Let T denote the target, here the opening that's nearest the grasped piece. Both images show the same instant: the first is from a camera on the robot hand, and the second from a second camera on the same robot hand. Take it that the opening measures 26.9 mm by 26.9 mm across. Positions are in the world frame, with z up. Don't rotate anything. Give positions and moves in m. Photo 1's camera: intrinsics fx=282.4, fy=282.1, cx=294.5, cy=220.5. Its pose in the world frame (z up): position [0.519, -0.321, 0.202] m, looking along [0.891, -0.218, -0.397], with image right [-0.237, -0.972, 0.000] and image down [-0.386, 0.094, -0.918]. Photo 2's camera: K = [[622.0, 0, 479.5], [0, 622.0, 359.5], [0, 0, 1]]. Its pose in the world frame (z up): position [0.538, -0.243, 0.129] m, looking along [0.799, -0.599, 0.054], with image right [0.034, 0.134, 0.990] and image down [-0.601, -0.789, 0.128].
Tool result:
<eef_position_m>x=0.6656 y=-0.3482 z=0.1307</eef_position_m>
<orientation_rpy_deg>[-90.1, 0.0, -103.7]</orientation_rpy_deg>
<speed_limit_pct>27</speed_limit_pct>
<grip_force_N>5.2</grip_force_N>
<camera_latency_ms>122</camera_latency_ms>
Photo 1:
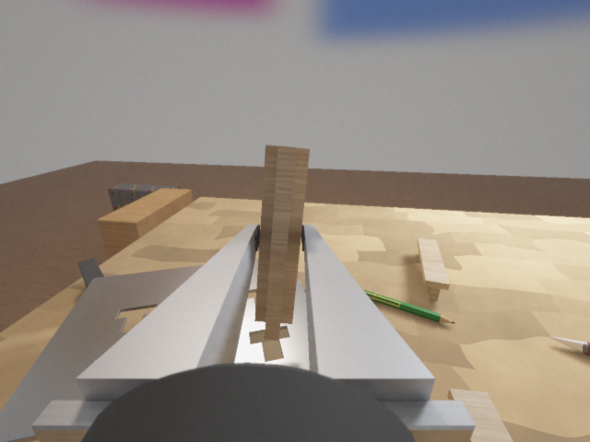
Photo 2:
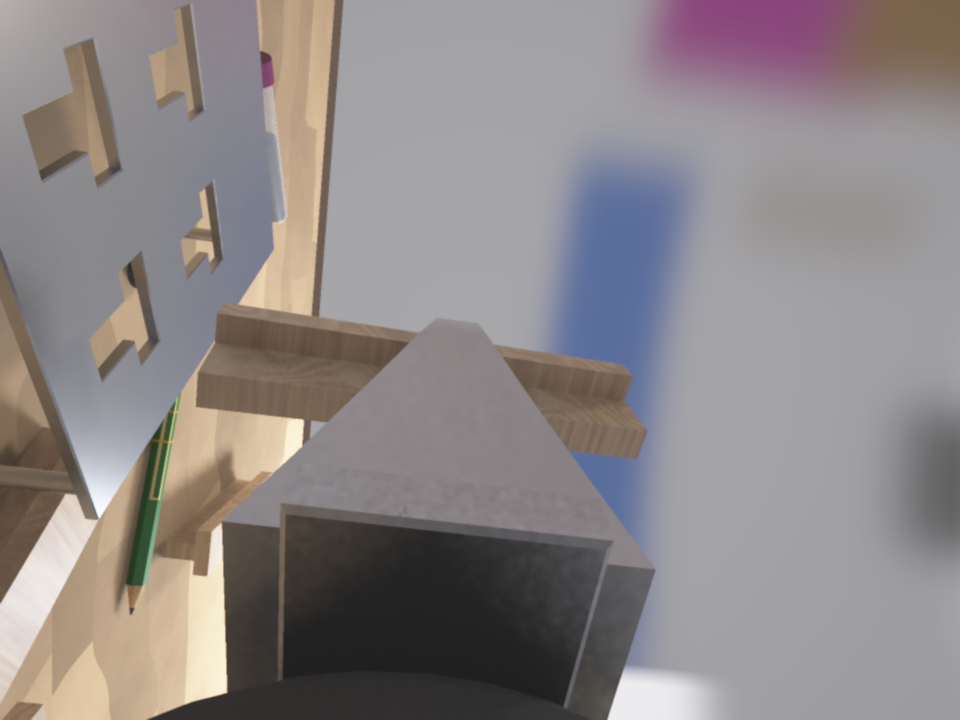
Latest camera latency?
122 ms
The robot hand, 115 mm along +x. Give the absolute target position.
x=0.7806 y=-0.3482 z=0.1307
